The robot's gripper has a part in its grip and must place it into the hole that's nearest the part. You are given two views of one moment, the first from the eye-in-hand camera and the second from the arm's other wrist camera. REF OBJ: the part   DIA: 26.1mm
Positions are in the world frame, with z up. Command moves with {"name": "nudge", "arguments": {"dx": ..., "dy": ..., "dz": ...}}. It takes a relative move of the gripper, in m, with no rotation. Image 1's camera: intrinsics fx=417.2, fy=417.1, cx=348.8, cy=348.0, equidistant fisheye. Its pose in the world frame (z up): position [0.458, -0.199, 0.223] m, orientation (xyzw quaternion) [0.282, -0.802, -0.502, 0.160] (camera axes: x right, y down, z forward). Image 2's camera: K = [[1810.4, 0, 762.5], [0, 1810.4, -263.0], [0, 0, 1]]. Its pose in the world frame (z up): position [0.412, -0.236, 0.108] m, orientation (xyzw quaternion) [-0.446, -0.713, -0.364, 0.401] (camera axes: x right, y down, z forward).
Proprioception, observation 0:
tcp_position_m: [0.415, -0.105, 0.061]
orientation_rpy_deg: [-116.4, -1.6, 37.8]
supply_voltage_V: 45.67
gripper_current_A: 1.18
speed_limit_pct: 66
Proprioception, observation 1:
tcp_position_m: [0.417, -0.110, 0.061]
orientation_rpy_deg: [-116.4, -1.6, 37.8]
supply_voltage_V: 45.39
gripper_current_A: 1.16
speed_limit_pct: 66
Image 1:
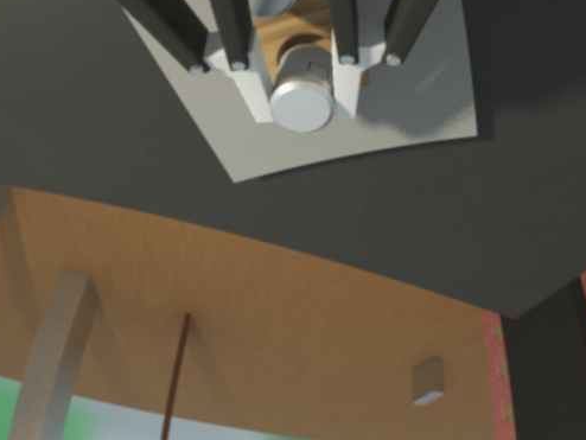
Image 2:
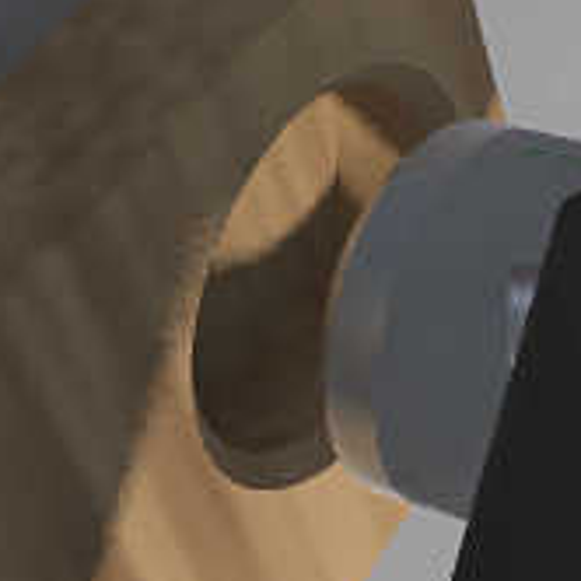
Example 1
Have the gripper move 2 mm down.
{"name": "nudge", "arguments": {"dx": 0.000, "dy": 0.000, "dz": -0.002}}

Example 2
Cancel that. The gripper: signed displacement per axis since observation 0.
[0.002, -0.005, 0.000]

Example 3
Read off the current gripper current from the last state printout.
1.16 A
